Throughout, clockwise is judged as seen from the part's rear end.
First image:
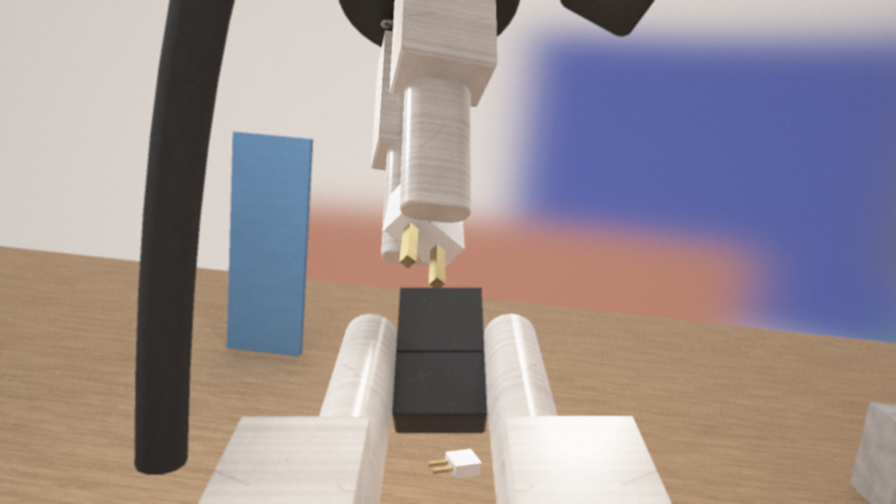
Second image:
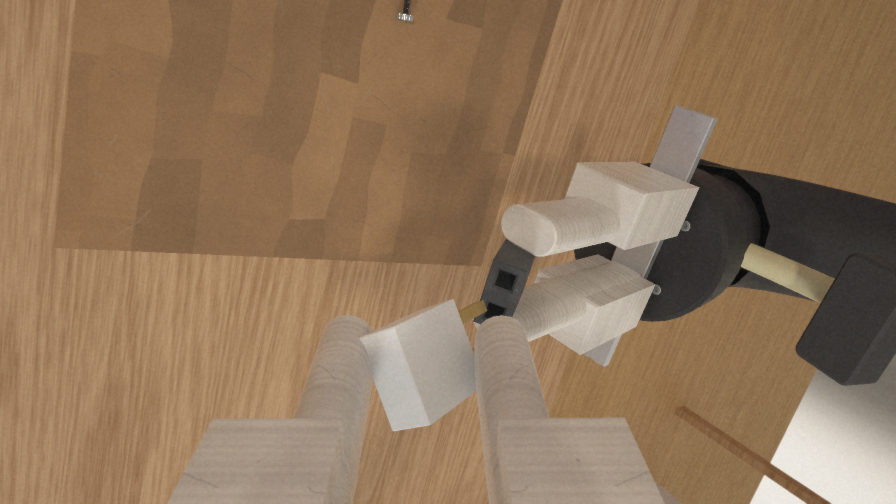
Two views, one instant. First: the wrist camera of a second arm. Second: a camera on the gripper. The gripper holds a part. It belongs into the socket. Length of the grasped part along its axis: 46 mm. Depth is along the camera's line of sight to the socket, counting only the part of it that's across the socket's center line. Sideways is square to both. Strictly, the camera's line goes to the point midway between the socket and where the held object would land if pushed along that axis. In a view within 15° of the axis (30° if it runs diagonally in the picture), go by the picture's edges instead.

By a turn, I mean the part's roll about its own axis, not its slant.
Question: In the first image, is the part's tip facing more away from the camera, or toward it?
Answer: toward
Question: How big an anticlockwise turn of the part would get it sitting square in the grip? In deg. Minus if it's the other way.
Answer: -26
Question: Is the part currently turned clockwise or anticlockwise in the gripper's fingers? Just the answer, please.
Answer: anticlockwise
